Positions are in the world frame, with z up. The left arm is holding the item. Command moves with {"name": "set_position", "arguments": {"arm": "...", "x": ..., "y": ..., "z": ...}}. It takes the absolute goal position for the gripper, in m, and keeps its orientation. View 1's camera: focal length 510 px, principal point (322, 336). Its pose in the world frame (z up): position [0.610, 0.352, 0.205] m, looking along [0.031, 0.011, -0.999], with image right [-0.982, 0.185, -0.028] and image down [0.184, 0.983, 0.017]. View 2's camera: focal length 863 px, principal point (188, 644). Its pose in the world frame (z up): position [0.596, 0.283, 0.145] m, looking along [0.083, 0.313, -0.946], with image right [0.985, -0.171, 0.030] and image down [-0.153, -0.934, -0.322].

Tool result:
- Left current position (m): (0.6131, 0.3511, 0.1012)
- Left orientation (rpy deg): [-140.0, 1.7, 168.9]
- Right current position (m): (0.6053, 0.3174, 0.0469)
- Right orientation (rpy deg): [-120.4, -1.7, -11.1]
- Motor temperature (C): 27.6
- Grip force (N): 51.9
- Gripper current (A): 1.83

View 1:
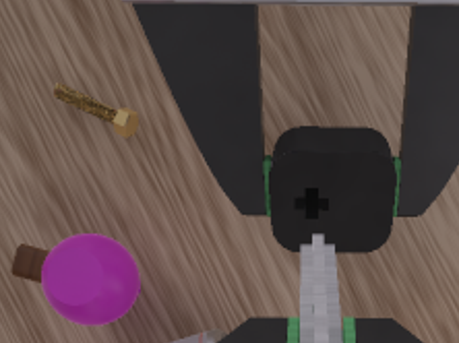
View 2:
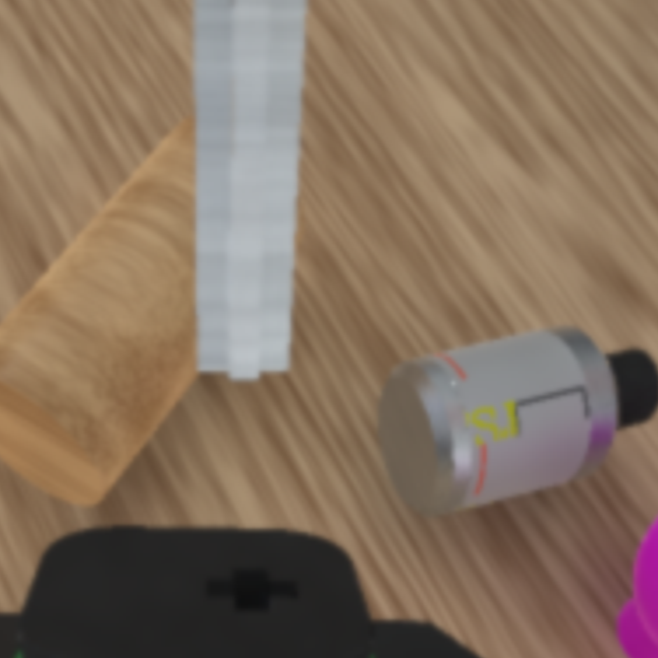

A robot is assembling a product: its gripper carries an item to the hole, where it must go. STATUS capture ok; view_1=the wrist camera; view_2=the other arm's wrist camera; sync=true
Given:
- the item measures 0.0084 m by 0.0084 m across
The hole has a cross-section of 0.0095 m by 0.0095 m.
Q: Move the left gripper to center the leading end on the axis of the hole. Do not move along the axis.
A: {"name": "set_position", "arguments": {"arm": "left", "x": 0.6148, "y": 0.3500, "z": 0.1019}}
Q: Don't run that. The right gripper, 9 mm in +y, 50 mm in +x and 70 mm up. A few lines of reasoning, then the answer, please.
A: Now at (0.6053, 0.3174, 0.0469)
Move by (0.0500, 0.0090, 0.0700)
x: 0.6053 + 0.0500 = 0.6553
y: 0.3174 + 0.0090 = 0.3264
z: 0.0469 + 0.0700 = 0.1169
So: {"name": "set_position", "arguments": {"arm": "right", "x": 0.6553, "y": 0.3264, "z": 0.1169}}
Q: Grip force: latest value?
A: 51.9 N
